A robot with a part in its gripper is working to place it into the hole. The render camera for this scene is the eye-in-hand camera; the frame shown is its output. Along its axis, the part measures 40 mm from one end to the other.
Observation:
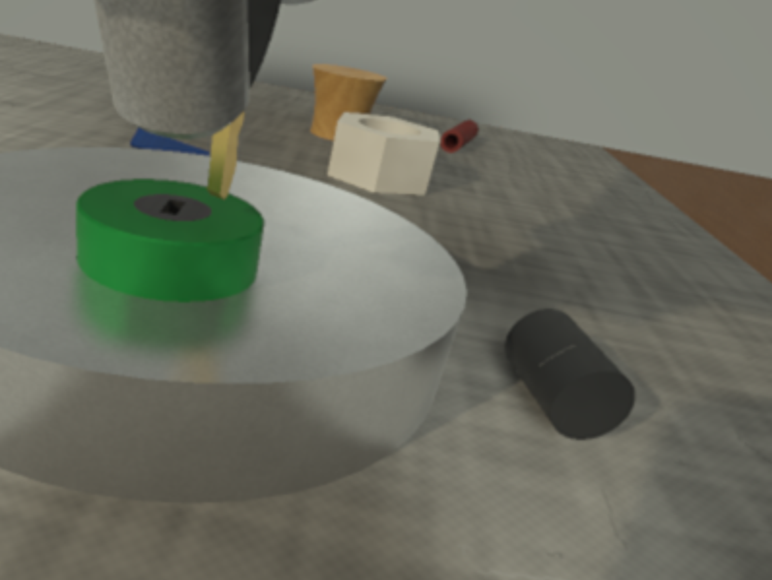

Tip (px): [219, 193]
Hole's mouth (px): [173, 207]
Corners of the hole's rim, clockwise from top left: [169, 199], [186, 202], [176, 215], [159, 212]
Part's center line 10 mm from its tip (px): [227, 142]
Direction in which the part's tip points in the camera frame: [-0.17, 0.56, 0.81]
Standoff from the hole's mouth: 3.8 mm
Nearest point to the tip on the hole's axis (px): [174, 184]
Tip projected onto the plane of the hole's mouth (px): [217, 216]

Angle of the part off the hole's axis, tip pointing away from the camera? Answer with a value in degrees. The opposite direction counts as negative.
23

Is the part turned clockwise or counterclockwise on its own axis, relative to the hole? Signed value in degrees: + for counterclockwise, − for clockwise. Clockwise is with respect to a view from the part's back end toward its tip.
-10

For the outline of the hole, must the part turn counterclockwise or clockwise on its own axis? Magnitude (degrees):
10° counterclockwise

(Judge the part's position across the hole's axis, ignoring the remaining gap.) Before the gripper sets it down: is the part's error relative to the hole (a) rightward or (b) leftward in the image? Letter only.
a
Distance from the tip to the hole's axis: 7.6 mm
